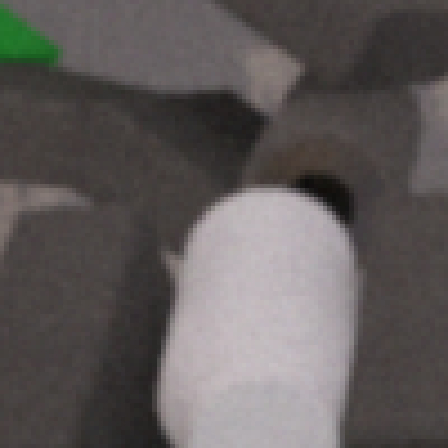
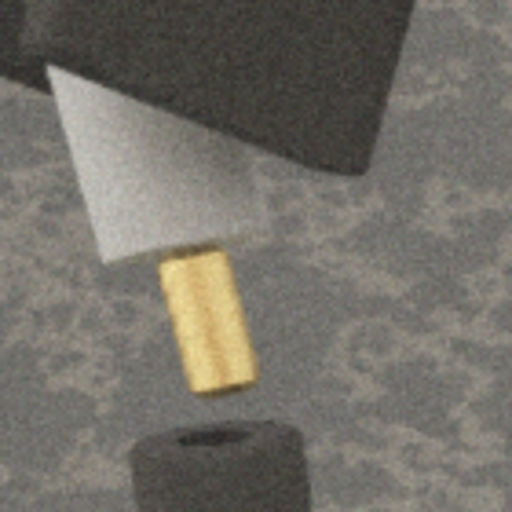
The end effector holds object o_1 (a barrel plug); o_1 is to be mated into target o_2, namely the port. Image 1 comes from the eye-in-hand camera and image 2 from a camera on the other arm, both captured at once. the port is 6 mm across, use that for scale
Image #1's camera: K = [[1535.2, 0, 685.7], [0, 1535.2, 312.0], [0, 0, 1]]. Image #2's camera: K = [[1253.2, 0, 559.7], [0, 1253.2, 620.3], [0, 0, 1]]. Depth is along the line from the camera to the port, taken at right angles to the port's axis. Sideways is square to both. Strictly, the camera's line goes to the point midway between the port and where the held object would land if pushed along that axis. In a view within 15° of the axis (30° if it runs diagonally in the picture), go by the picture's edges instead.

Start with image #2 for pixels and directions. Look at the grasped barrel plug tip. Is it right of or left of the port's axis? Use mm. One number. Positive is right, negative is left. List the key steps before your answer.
Tip at [228, 394], port at [216, 438]
Gap along the axis ≈ 3.9 mm
Pushed straight in, it lands at [236, 444]
Its miss has a component of 18.8 px right
Scale that way ≈ 13.06 px/mm
Offset = 18.8 / 13.06 = 1.4 mm
Final answer: +1.4
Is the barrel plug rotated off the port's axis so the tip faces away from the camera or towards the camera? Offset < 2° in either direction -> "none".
Towards
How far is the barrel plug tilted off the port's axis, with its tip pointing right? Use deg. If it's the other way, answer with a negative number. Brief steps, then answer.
Tip at [228, 394]
10 mm back along its center line: [192, 261]
If it were straight, that would be at [208, 259]
The difference has a component of 15.8 px left
At about 13.91 px/mm, that's 15.8 / 13.91 = 1.1 mm
Its tail end leans asin(1.1 / 10) = 6° that way, so its tip points right
Final answer: +6
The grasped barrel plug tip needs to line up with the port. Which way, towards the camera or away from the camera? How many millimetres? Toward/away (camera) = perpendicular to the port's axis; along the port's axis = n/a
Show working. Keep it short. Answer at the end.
Image #2: tip at [228, 394], port at [216, 438]
Image #1: tip at [271, 227], port at [320, 204]
Let g be the gap along the axis, d the offset away from image #2's camera, and s the offset to the right in image #2
s ≈ 1.4 mm
In image #2 it looks 3.2 mm out along the axis: 0.98 g + 0.21 d = 3.2
In image #1 it looks -2.9 mm across the axis (right is positive): 0.99 d + 0.15 s = -2.9
Solving: g = 3.9 mm, d = -3.1 mm
Final answer: 3.1 mm away
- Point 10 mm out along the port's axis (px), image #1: [303, 248]
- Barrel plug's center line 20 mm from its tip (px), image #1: [269, 308]
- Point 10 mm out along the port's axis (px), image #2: [196, 310]
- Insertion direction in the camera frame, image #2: [0.05, 0.93, 0.37]
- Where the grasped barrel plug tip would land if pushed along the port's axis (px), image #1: [279, 211]
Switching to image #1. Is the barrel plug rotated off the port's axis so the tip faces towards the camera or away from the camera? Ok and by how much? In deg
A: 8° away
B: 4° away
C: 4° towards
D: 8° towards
A
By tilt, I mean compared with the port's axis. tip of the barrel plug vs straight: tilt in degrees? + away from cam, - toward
+8°
